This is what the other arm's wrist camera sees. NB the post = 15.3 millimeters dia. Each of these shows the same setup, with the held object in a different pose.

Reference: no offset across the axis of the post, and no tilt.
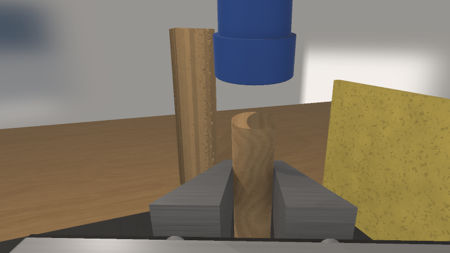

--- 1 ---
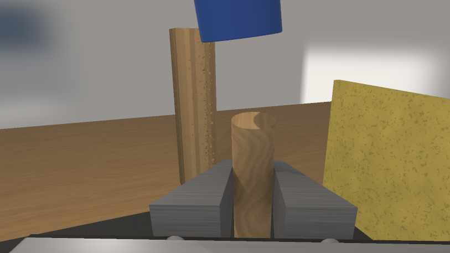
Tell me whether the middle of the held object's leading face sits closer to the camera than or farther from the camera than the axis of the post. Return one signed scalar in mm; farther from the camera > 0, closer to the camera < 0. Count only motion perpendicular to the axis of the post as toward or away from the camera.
1.3

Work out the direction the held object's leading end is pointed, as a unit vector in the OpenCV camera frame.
[0.12, 0.92, 0.36]

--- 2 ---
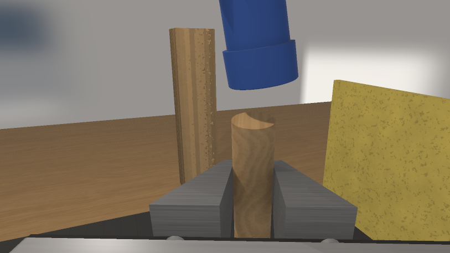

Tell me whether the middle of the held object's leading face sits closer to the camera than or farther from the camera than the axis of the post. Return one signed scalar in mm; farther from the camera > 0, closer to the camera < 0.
9.6

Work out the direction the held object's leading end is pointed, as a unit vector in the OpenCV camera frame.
[0.15, 0.92, 0.36]

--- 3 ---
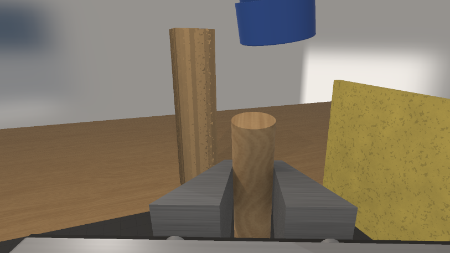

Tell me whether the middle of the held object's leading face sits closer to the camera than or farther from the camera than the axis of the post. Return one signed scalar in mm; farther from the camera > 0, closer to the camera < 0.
9.4

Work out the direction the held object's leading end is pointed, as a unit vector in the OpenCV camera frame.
[0.13, 0.89, 0.44]

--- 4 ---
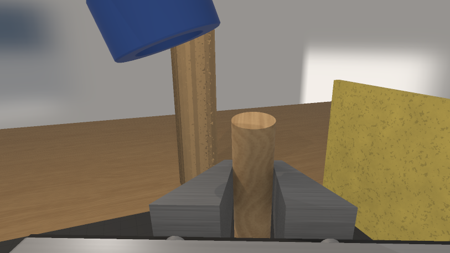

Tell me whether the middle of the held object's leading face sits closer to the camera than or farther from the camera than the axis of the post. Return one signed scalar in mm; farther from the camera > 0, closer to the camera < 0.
-21.1

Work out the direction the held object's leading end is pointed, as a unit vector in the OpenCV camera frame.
[0.34, 0.89, 0.29]

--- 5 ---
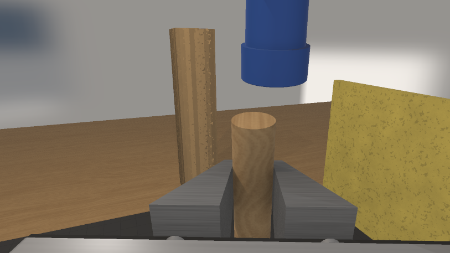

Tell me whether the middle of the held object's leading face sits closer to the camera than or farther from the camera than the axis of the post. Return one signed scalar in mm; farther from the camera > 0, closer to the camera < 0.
17.3

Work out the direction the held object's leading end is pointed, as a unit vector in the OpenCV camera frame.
[0.00, 0.89, 0.45]

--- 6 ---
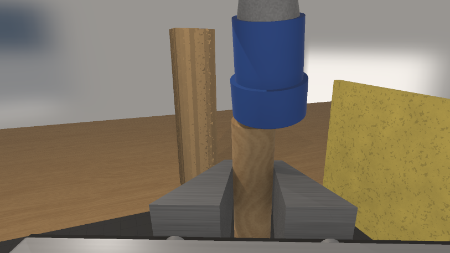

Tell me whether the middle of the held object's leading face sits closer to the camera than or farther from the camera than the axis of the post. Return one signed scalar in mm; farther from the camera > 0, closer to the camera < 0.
1.1

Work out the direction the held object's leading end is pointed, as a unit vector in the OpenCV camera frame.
[0.05, 0.86, 0.51]

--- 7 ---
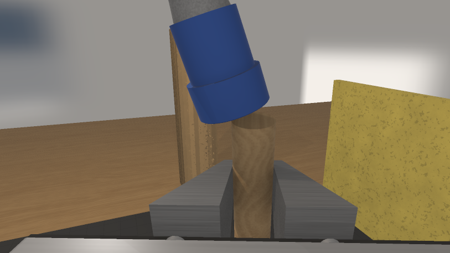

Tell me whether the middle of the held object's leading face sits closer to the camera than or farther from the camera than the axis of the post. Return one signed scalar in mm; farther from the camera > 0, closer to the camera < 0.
1.6

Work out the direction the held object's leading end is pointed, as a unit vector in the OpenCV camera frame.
[0.30, 0.87, 0.39]
